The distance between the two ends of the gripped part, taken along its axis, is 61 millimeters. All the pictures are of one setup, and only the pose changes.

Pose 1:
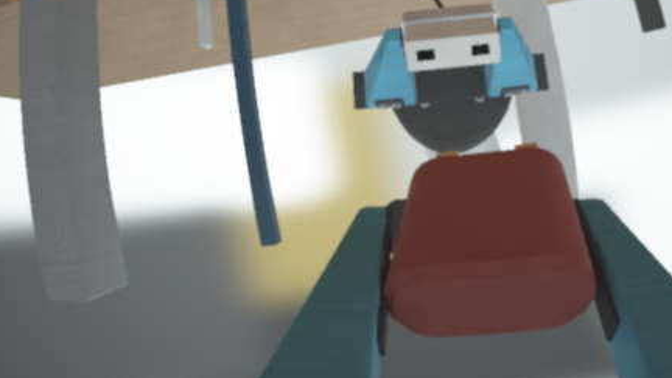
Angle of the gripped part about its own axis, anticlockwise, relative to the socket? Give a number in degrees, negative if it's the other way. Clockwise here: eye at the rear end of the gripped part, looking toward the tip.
4
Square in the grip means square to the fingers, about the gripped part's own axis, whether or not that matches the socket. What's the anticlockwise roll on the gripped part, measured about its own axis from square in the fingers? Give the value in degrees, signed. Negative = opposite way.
8
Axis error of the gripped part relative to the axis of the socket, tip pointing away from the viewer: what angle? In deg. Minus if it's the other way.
13
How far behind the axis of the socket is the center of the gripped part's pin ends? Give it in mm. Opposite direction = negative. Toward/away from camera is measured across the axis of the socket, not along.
-3.8
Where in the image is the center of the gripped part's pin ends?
[486, 153]
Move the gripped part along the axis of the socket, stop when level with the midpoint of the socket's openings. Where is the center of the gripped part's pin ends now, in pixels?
[464, 42]

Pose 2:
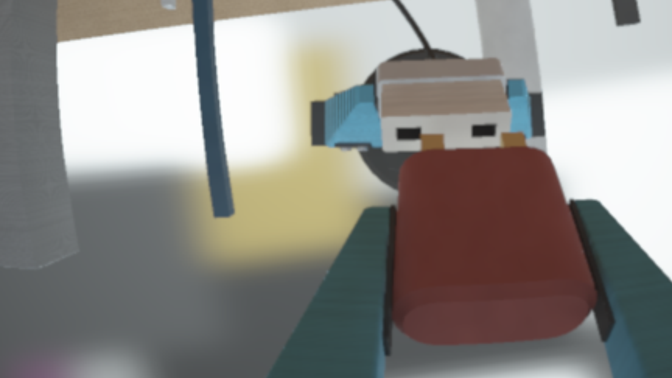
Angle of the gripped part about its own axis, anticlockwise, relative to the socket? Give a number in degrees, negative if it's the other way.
0
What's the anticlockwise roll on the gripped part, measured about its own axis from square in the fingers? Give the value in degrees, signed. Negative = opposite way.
0
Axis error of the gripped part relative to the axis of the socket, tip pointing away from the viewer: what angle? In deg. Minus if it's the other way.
6
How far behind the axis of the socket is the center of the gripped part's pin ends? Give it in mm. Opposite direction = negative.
-2.8
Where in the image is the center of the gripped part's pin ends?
[471, 137]
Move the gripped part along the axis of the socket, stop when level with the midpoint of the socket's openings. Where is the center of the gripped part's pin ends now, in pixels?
[468, 121]

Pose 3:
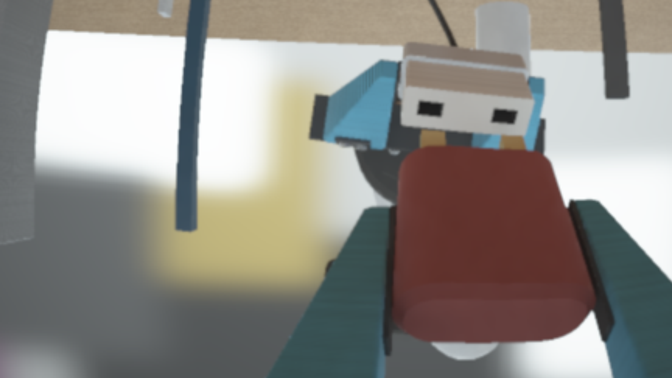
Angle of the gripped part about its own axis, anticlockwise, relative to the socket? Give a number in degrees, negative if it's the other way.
2
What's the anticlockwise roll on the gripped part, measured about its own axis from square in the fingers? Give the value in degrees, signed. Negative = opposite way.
-6
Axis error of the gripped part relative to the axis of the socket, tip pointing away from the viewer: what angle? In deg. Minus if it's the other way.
0
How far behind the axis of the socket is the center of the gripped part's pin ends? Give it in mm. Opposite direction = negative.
2.2
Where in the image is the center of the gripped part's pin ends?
[471, 137]
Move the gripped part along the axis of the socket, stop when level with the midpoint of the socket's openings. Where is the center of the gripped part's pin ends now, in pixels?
[469, 119]

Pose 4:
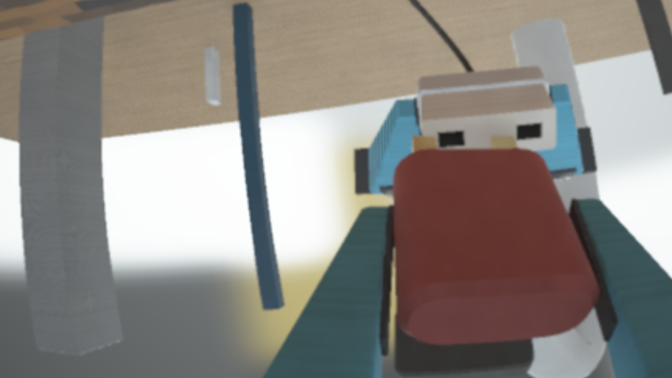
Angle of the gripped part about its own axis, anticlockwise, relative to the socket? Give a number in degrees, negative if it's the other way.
-9
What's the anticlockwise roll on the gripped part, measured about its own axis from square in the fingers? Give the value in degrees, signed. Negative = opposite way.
-4
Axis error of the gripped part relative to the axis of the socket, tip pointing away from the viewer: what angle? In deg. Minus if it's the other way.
-4
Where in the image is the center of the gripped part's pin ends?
[462, 141]
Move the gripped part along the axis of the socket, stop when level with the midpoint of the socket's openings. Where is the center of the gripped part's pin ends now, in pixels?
[462, 139]

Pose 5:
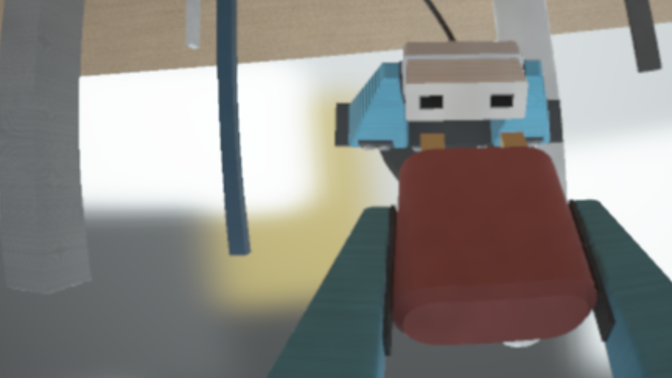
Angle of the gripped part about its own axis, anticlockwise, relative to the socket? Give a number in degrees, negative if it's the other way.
0
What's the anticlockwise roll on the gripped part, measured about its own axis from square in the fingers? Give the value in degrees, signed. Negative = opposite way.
0
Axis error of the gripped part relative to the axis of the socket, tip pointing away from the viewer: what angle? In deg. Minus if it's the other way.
0
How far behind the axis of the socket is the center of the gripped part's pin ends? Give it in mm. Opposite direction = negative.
0.0
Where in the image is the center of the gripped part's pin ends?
[471, 137]
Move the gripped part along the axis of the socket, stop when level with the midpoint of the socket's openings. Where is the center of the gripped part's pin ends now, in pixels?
[466, 101]

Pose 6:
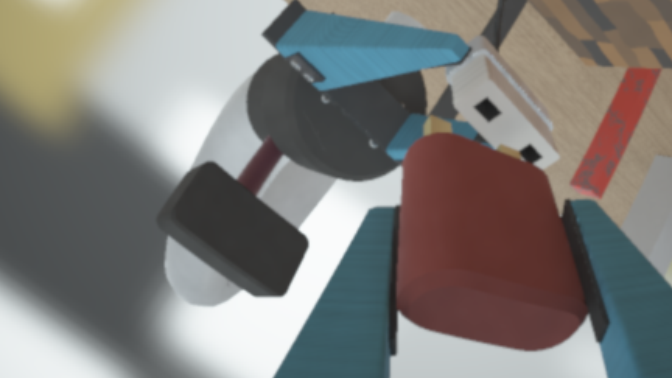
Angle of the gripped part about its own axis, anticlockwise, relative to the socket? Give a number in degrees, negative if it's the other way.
23
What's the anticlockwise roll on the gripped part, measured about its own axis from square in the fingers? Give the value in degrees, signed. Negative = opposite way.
-27
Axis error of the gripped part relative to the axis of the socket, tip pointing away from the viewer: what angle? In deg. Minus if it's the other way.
0
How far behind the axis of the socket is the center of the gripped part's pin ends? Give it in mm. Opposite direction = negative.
-6.9
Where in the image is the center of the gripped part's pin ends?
[472, 137]
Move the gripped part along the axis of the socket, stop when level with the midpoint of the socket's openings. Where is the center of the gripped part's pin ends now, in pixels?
[470, 122]

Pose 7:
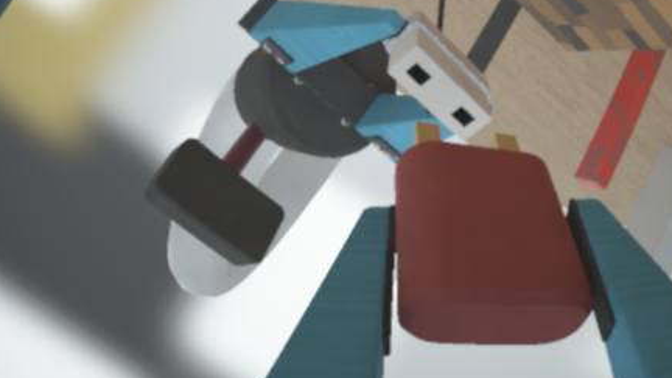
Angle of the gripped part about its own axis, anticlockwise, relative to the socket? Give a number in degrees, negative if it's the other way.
34
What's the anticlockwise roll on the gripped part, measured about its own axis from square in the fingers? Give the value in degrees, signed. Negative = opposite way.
-14
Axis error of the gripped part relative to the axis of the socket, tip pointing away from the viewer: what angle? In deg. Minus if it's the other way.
-3
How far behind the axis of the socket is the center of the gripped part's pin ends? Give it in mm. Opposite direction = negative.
-4.5
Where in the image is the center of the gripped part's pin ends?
[465, 133]
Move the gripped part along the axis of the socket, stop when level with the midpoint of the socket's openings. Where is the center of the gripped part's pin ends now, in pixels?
[458, 82]

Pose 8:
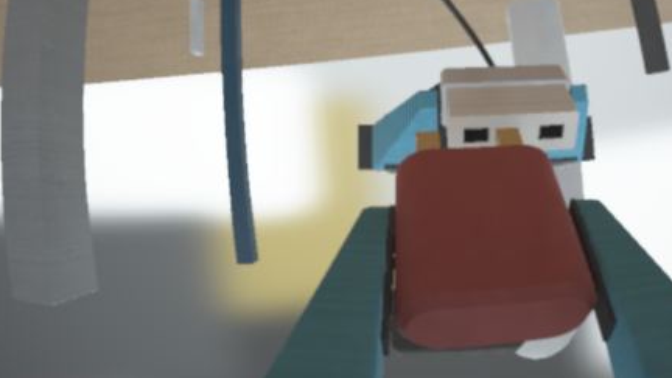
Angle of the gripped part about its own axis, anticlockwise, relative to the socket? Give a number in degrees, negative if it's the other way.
-1
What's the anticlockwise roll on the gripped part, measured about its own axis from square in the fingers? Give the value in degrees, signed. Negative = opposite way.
0
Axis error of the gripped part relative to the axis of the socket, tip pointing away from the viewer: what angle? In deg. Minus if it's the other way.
-3
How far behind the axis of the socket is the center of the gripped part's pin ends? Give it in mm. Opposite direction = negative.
-6.0
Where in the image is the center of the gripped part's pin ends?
[466, 134]
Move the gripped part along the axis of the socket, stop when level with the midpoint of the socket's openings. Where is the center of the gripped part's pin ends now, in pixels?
[465, 126]
